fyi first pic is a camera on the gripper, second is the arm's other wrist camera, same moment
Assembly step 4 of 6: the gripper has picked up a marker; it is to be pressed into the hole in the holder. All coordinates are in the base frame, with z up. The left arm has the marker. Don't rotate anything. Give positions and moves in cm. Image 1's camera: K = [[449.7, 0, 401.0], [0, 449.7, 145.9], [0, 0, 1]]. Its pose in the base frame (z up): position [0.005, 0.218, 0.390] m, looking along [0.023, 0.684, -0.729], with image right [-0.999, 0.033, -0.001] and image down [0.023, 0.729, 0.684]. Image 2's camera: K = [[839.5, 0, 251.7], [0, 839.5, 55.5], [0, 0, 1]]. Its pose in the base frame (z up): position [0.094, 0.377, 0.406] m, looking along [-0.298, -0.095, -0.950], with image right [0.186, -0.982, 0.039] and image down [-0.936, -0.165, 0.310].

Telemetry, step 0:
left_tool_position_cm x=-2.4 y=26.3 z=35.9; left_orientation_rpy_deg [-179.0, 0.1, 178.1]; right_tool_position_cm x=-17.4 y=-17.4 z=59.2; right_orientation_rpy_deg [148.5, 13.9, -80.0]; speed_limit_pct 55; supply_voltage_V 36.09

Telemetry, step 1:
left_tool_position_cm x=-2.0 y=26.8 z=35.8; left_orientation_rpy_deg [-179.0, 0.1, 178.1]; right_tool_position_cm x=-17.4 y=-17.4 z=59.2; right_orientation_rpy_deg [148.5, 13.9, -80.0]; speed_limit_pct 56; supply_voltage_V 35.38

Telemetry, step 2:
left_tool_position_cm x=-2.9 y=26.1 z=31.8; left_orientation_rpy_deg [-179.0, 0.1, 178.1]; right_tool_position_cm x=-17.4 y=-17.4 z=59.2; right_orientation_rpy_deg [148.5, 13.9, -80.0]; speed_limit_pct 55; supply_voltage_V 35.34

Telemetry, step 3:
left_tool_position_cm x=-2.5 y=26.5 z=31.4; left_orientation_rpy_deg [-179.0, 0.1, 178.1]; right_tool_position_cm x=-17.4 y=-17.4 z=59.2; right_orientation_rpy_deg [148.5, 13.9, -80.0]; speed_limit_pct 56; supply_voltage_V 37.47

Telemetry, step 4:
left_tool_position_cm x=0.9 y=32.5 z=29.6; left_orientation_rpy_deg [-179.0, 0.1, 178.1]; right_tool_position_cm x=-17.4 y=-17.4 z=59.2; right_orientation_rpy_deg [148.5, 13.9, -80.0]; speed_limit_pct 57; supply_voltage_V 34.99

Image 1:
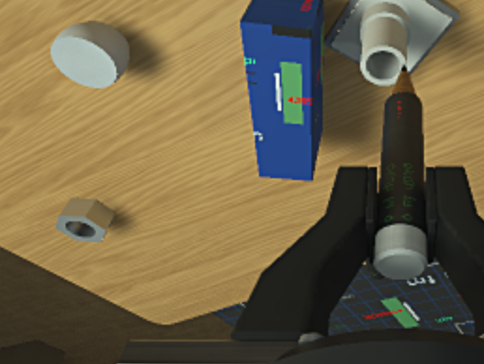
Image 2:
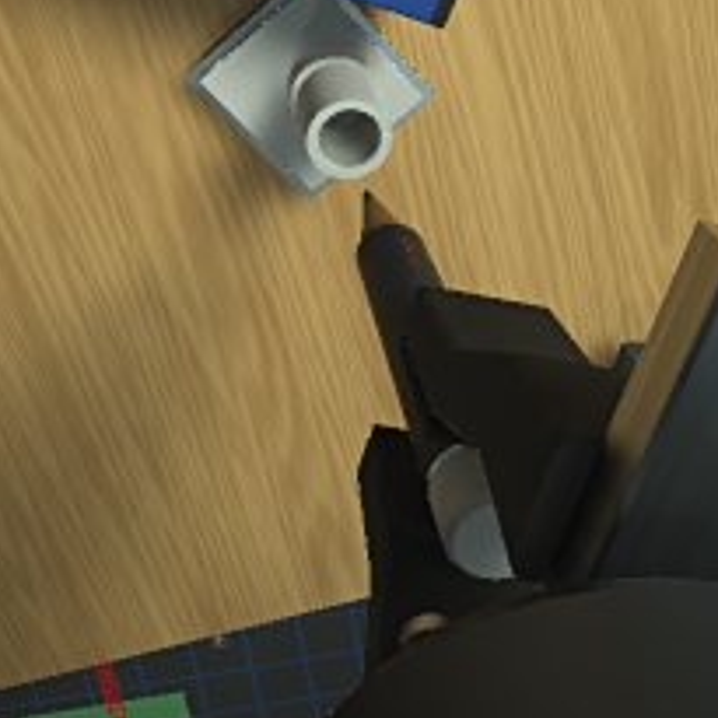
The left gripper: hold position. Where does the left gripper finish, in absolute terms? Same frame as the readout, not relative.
x=0.9 y=32.5 z=29.6
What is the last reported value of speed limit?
57%
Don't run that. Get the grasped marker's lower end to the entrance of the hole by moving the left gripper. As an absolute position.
x=1.8 y=33.0 z=28.8
